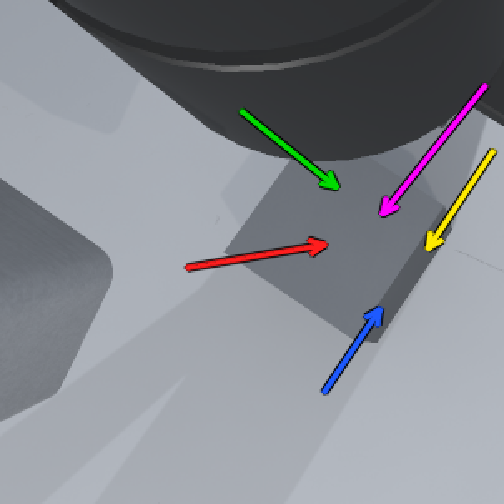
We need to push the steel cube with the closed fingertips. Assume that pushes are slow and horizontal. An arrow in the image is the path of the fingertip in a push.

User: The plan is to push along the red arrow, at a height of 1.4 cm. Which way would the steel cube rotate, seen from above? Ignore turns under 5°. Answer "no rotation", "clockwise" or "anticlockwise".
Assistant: no rotation
